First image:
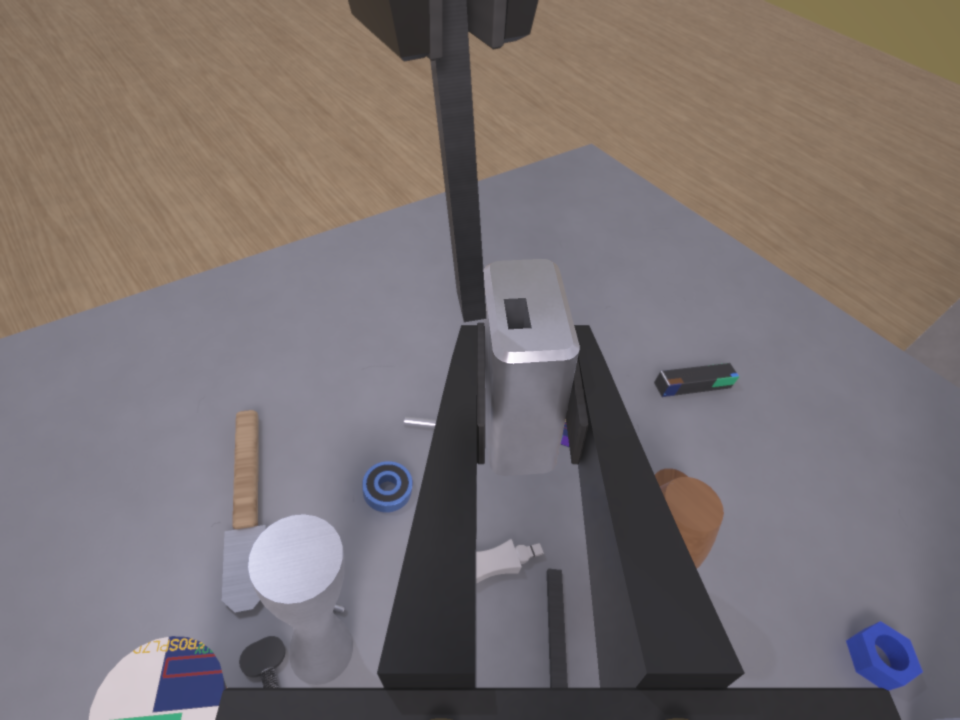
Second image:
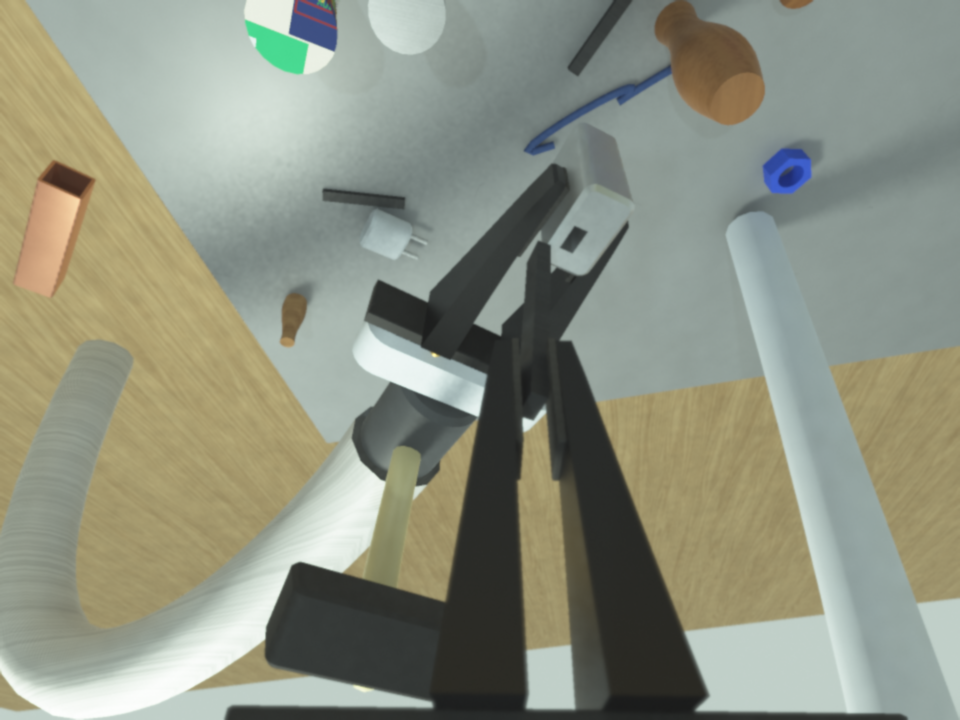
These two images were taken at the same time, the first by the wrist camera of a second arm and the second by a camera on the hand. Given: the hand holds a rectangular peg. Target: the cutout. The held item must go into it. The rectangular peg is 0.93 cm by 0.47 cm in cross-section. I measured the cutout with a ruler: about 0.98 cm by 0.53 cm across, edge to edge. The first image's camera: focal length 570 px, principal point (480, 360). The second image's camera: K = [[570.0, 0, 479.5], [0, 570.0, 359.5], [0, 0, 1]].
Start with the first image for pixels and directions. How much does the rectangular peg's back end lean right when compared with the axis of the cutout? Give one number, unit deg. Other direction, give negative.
-3

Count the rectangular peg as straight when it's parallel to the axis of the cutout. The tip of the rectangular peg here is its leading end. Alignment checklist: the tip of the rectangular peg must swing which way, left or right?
left

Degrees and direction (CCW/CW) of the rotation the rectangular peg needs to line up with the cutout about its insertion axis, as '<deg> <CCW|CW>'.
6 CW

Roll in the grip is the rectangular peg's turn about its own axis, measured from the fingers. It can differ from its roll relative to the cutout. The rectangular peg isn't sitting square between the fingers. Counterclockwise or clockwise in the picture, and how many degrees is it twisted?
Clockwise, 20°

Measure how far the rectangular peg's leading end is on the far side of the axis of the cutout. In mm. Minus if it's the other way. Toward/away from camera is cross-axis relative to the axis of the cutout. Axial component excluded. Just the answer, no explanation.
-6.6

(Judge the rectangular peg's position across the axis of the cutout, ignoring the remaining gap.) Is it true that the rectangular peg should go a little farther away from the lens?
Yes

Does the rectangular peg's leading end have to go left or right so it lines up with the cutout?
Right
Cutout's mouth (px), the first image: (517, 313)
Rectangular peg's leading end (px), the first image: (471, 305)
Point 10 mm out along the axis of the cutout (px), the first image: (519, 279)
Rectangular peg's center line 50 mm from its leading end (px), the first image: (448, 50)
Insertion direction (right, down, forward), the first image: [0.00, 0.65, 0.76]
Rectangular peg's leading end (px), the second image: (538, 253)
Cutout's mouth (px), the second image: (573, 239)
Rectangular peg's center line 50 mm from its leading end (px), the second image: (534, 355)
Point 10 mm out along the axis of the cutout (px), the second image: (575, 256)
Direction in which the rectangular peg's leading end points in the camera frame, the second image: [0.10, -0.68, 0.73]
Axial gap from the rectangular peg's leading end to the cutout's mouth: 8.3 mm
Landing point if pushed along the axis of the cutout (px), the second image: (538, 239)
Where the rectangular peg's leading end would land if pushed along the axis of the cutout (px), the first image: (471, 333)
